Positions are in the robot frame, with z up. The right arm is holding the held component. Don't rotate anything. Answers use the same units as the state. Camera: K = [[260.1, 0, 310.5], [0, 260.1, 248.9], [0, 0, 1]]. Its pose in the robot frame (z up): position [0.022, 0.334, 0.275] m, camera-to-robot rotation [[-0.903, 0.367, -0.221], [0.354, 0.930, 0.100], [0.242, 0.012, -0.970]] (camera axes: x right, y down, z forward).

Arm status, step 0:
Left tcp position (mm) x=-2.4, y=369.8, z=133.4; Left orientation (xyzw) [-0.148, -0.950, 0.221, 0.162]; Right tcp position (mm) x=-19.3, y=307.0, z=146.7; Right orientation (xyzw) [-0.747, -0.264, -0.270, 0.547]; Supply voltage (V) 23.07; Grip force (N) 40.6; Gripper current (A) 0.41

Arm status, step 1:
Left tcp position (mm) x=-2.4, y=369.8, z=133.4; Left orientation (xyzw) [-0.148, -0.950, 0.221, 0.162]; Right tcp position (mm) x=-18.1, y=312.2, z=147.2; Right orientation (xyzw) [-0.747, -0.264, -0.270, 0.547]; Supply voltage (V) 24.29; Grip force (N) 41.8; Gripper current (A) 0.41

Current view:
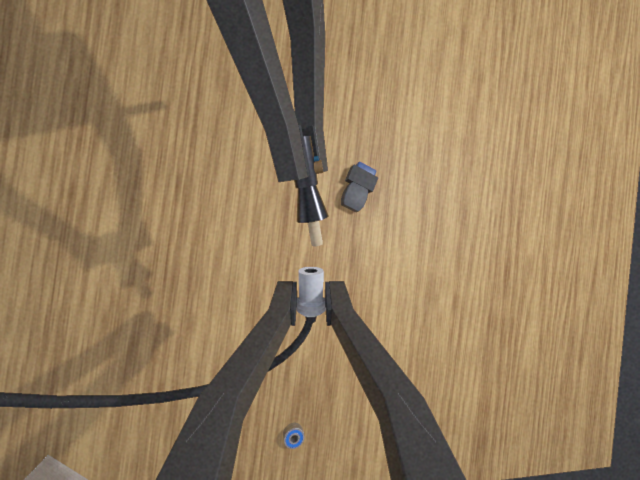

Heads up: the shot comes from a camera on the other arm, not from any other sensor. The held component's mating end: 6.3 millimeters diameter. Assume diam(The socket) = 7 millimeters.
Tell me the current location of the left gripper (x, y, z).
x=-2.4, y=369.8, z=133.4
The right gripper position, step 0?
x=-19.3, y=307.0, z=146.7
